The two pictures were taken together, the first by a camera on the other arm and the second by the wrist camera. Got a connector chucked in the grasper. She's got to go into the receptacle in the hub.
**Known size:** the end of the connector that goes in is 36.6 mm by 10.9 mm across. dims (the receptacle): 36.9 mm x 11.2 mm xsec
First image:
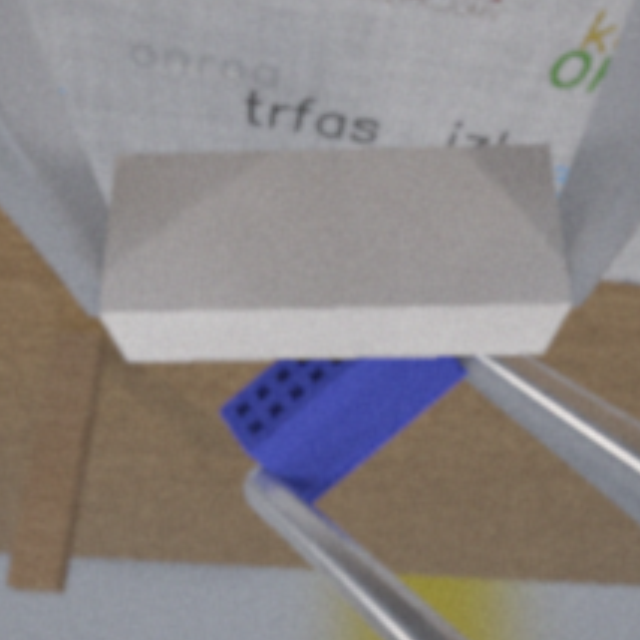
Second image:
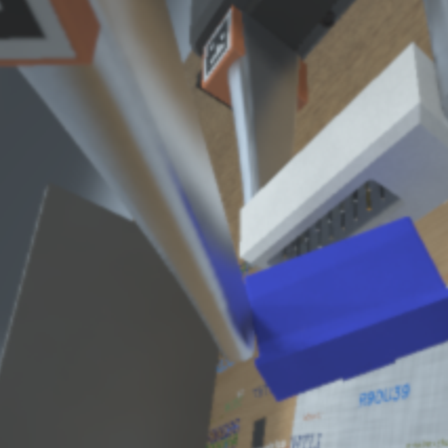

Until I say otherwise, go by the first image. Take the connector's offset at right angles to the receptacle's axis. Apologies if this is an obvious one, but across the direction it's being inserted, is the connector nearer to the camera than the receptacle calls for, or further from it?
nearer

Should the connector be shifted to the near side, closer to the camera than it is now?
No

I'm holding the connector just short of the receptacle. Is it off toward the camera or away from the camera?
It's off toward the camera.

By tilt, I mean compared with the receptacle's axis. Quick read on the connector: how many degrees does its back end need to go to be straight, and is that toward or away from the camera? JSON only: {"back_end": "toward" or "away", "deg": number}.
{"back_end": "away", "deg": 6}

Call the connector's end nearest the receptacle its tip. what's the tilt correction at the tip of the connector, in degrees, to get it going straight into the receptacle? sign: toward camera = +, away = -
+6°

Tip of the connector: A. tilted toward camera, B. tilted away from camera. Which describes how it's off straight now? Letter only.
B

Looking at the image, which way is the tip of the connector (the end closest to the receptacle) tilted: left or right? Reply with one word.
left

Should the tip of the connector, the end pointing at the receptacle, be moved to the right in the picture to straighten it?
Yes

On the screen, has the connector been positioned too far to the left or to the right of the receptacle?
It has been positioned too far to the right.
